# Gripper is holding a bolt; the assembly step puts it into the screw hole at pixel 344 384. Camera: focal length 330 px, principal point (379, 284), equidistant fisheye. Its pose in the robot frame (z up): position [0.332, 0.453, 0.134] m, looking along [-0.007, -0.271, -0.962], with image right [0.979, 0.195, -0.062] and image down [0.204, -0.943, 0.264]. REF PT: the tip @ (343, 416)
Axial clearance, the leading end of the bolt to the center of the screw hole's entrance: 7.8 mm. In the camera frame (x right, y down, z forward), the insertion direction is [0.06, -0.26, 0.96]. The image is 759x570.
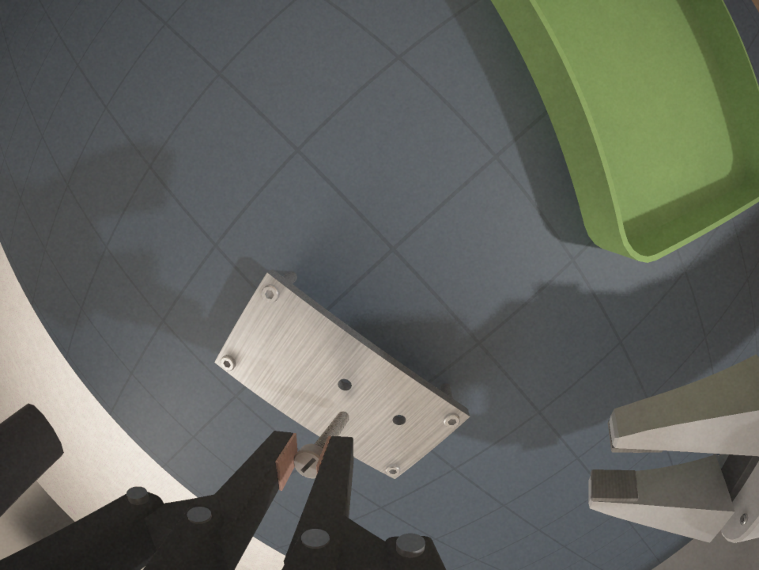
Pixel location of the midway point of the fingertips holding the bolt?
(313, 448)

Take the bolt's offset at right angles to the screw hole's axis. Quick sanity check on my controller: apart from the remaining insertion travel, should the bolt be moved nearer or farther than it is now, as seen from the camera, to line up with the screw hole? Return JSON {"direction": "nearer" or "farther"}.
{"direction": "nearer"}

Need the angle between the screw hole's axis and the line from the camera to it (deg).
34°

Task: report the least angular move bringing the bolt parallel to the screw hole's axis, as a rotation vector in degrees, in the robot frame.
[15, 8, 0]

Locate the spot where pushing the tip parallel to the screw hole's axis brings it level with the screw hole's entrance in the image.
(346, 405)

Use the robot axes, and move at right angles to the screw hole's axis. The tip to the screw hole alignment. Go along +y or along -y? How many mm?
+y, 9.8 mm

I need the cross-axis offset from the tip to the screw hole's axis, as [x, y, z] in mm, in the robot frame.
[-2.2, 9.8, 0.0]

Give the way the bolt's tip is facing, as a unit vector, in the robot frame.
[0.14, -0.26, -0.96]

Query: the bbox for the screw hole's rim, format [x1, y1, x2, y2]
[337, 378, 351, 390]

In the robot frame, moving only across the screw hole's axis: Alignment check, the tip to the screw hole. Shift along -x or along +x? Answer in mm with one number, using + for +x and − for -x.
-2.2

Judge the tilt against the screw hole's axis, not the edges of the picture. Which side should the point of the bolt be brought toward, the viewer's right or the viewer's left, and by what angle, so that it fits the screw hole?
The viewer's left, 9°

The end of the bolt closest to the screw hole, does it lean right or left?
It leans right.

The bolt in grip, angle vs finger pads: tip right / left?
Right

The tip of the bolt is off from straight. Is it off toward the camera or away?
away

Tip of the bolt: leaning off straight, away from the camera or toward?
Away

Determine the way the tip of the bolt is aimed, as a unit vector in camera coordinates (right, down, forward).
[0.15, 0.02, 0.99]

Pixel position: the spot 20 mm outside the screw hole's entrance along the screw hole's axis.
(335, 415)

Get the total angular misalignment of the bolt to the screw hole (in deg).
17°
